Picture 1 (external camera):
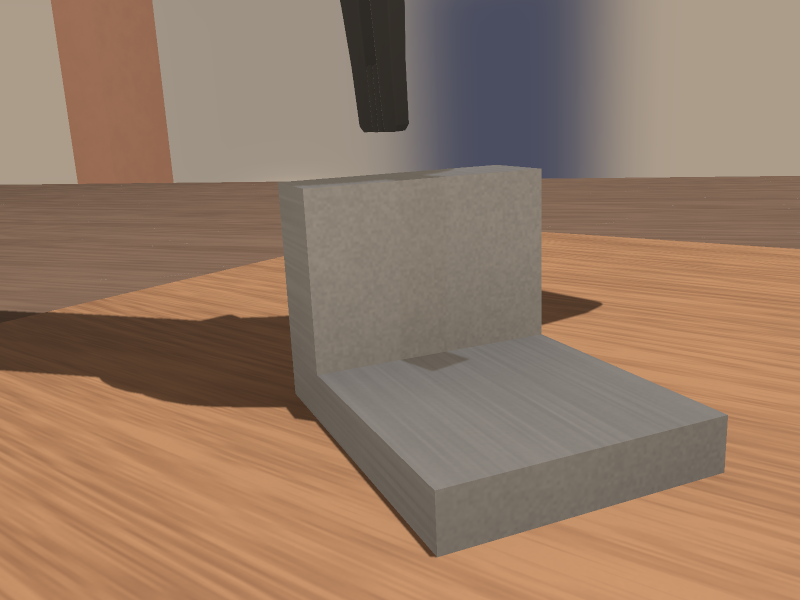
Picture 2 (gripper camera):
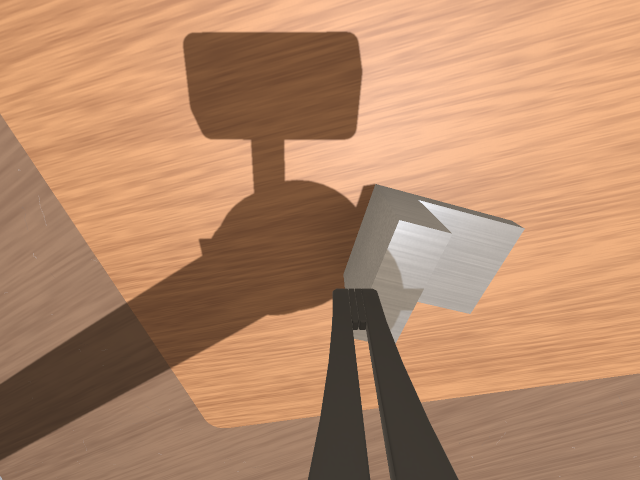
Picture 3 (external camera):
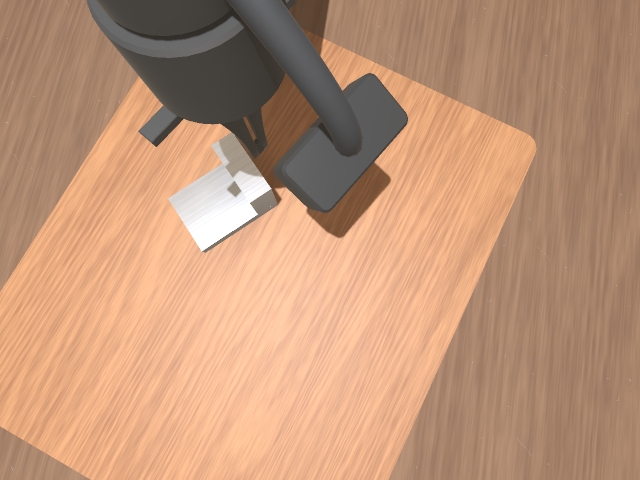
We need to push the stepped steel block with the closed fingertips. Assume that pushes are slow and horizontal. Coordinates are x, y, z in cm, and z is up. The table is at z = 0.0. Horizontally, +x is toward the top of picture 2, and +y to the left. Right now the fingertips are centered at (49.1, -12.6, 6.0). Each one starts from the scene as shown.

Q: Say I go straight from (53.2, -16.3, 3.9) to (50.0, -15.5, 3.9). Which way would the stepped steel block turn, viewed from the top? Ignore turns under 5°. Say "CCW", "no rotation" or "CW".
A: CCW

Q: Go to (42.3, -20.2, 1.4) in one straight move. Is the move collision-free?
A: No

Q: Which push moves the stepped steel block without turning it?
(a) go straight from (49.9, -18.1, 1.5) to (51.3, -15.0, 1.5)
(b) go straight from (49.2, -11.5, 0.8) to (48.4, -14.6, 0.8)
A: (b)

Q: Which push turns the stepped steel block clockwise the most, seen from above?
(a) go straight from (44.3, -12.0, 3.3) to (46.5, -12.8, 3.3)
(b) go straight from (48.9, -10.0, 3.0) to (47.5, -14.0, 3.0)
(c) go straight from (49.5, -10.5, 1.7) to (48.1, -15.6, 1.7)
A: (a)

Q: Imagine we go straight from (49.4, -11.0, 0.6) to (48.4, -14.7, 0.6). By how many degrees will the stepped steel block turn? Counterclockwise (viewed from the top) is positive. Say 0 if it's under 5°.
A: 0

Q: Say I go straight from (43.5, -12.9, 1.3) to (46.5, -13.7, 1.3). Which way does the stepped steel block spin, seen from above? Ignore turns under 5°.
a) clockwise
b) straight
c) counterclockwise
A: a
